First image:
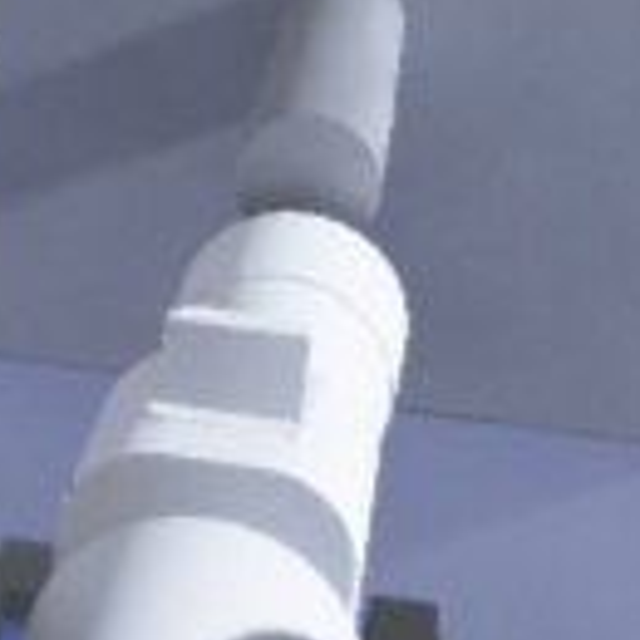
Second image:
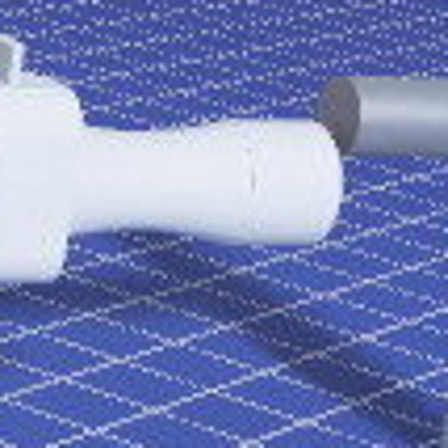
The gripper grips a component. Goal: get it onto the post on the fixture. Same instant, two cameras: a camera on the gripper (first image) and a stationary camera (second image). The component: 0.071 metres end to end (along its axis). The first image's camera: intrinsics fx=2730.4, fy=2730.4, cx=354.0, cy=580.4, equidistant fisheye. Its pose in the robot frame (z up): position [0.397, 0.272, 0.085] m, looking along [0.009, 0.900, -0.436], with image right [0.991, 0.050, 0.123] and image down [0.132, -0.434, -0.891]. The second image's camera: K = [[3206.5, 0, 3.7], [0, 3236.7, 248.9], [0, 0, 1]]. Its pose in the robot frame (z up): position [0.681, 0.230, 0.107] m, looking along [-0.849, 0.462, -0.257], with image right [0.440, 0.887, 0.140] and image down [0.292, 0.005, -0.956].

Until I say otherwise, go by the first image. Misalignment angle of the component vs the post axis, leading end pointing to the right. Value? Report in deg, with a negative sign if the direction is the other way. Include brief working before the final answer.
Leading end at (291, 319)
30 mm back along its center line: (232, 530)
If it were straight, that would be at (249, 527)
The difference has a component of 16.1 px to the left
At about 20.06 px/mm, that's 16.1 / 20.06 = 0.8 mm
Its tail end leans asin(0.8 / 30) = 2° that way, so its leading end points to the right
Final answer: +2
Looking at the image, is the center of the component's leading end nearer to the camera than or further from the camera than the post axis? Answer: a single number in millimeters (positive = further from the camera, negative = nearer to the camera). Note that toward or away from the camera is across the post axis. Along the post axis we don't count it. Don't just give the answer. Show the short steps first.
The first image: leading end at (291, 319), post at (307, 185)
The second image: leading end at (310, 183), post at (338, 115)
Let g be the gap along the axis, d the offset away from the first image's camera, and s the offset to the right in the first image
s ≈ 0.7 mm
In the first image it looks 8.0 mm out along the axis: 0.31 g + 0.95 d - 0.01 s = 8.0
In the second image it looks 2.8 mm out along the axis: 0.83 g + 0.18 d - 0.52 s = 2.8
Solving: g = 2.1 mm, d = 7.7 mm
Final answer: +7.7
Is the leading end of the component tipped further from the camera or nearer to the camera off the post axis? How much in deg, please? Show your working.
If it were straight, the component would be seen about 21° from end-on
It's seen about 21° from end-on
Its tail end leans 21 - 21 = 0°
Final answer: 0°
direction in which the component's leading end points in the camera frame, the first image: [0.08, -0.44, 0.90]
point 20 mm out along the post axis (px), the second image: (182, 110)
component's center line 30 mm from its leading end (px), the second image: (69, 179)
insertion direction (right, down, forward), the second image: [0.89, 0.01, 0.46]
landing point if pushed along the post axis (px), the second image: (327, 183)
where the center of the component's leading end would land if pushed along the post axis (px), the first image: (294, 306)
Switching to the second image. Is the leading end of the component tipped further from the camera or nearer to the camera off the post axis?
nearer
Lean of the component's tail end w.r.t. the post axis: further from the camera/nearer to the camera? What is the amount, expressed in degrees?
further, 2°
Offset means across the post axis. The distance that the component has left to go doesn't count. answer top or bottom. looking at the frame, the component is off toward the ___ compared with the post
bottom
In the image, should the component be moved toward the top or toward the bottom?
Top
